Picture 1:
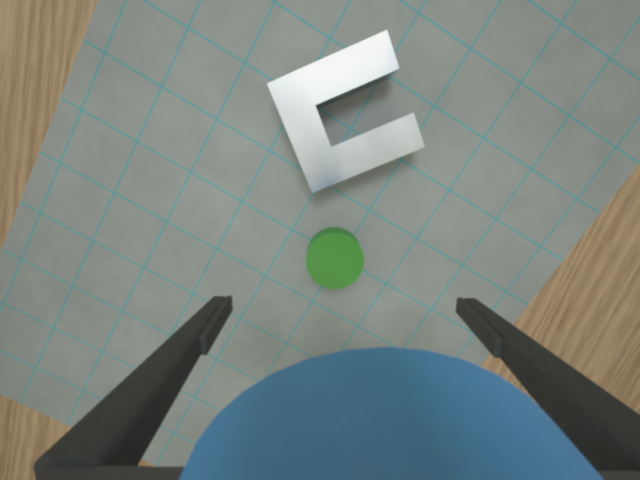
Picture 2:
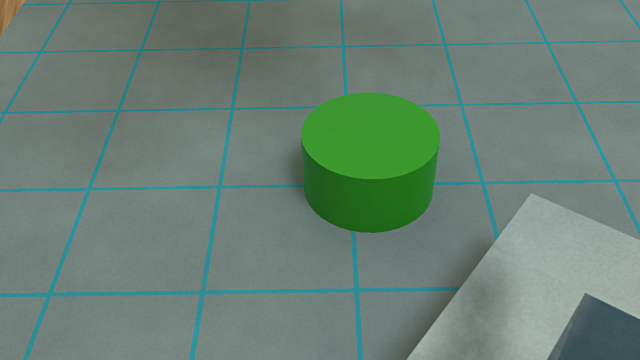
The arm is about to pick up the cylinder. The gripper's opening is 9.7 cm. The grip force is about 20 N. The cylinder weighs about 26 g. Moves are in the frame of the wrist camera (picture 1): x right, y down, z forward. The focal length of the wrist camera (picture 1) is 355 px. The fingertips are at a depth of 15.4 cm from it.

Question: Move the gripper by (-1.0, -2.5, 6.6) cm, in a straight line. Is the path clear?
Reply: Yes.

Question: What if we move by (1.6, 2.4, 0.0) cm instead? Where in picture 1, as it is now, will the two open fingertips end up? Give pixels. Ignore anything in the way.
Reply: (270, 358) and (493, 360)

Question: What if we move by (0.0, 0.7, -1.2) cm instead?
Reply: (225, 326) and (467, 328)
